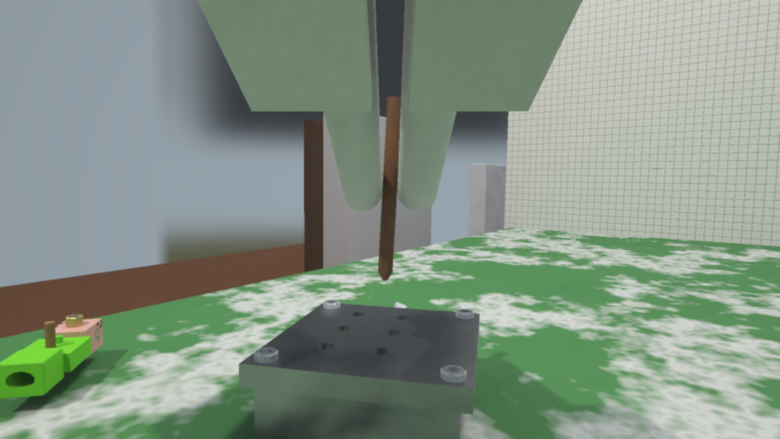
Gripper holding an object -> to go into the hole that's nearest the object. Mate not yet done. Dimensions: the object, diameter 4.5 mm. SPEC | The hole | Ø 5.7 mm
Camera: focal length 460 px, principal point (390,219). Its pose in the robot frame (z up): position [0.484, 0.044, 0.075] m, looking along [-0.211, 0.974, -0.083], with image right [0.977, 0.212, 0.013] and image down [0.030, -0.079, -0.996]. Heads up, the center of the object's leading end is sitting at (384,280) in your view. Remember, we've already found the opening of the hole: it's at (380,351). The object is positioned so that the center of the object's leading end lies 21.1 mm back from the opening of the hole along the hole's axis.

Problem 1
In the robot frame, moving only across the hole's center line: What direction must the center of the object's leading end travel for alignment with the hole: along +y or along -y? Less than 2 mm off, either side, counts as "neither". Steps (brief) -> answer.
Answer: Move right ≈ -1.0 mm, along [0.97, 0.22, 0.00]
Move farther from the camera ≈ -2.5 mm, along [-0.22, 0.97, 0.00]
y: -1.0 × 0.22 + -2.5 × 0.97 = -2.6 mm
So: -y
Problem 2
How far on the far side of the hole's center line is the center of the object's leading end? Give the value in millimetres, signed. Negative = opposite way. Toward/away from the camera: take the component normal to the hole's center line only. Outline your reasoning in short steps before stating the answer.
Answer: Leading end at (384,280), hole at (380,351)
Gap along the axis ≈ 21.1 mm
Pushed straight in, it lands at (384,348)
Its miss has a component of 2.9 px farther from the camera
Scale that way ≈ 1.2 px/mm
Offset = 2.9 / 1.2 = 2.4 mm
So: 2.4
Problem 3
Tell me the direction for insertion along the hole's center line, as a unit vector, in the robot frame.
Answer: [0.00, 0.00, -1.00]
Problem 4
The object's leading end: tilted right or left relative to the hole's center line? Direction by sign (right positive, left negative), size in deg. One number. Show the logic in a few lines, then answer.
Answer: Leading end at (384,280)
50 mm back along its center line: (393,115)
If it were straight, that would be at (386,113)
The difference has a component of 7.2 px right
At about 3.34 px/mm, that's 7.2 / 3.34 = 2.2 mm
Its upper end leans asin(2.2 / 50) = 3° that way, so its leading end points left
So: -3
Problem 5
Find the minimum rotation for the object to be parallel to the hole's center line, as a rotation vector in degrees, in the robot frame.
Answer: [4, -2, 0]
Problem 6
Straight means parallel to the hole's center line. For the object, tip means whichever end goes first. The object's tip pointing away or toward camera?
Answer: toward
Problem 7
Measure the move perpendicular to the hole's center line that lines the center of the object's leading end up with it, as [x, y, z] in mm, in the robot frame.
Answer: [-0.4, -2.6, 0.0]
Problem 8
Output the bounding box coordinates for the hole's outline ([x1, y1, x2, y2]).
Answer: [371, 347, 390, 354]
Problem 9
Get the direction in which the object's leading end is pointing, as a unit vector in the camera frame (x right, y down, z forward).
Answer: [-0.05, 1.00, 0.02]
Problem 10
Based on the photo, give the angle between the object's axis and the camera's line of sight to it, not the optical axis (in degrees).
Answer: 81 degrees
